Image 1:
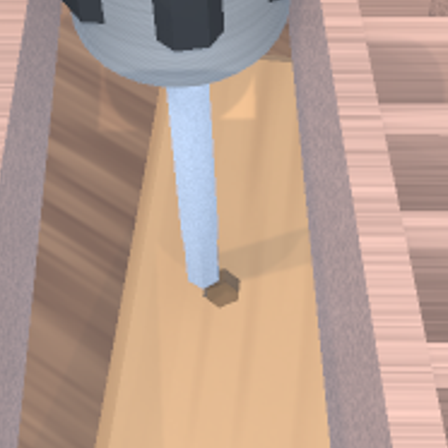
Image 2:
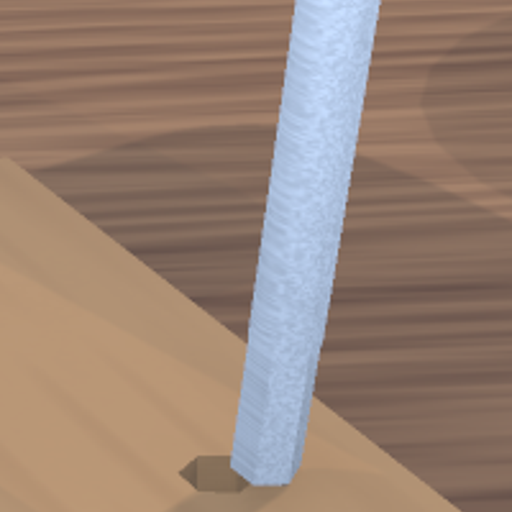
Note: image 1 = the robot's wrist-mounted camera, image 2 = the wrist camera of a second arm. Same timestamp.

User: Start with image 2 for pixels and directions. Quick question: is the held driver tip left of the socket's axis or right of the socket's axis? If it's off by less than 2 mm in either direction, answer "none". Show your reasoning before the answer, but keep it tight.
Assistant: Tip at (264, 469), socket at (218, 473)
Gap along the axis ≈ 0.4 mm
Pushed straight in, it lands at (264, 474)
Its miss has a component of 45.7 px right
Scale that way ≈ 16.15 px/mm
Offset = 45.7 / 16.15 = 2.8 mm
Final answer: right

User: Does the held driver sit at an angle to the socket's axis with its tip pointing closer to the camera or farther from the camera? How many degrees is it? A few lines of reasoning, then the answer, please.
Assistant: Tip at (264, 469)
30 mm back along its center line: (332, 33)
If it were straight, that would be at (293, 8)
The difference has a component of 20.5 px closer to the camera
At about 6.48 px/mm, that's 20.5 / 6.48 = 3.2 mm
Its tail end leans asin(3.2 / 30) = 6° that way, so its tip points farther from the camera
Final answer: farther, 6°
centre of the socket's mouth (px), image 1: (221, 287)
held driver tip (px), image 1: (203, 273)
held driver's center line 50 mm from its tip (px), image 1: (183, 32)
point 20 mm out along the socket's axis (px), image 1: (213, 226)
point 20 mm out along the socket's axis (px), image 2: (233, 180)
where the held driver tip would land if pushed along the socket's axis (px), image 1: (203, 274)

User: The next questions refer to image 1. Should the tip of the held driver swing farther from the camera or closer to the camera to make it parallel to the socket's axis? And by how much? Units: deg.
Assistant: farther, 7°

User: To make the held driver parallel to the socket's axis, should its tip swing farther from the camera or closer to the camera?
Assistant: farther
